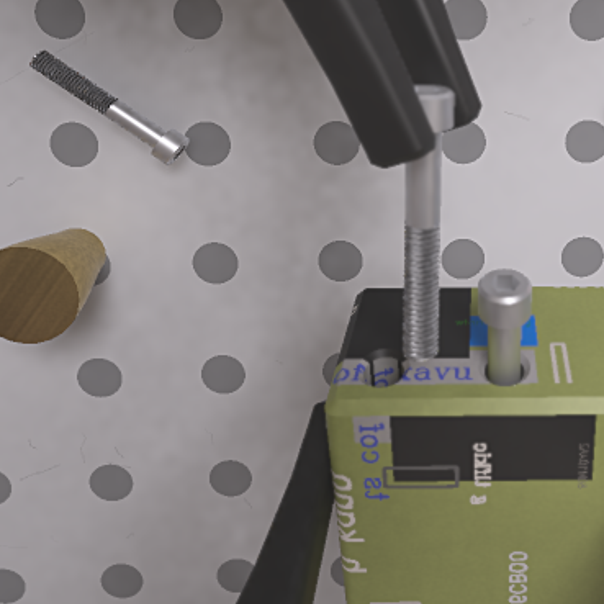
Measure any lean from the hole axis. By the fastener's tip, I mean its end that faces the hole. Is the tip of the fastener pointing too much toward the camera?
Yes

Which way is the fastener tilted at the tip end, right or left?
Left

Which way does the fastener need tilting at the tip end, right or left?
Right

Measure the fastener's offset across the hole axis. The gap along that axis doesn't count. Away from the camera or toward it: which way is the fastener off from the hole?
toward

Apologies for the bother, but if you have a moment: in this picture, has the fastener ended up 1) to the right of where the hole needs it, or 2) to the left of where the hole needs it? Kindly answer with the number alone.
1
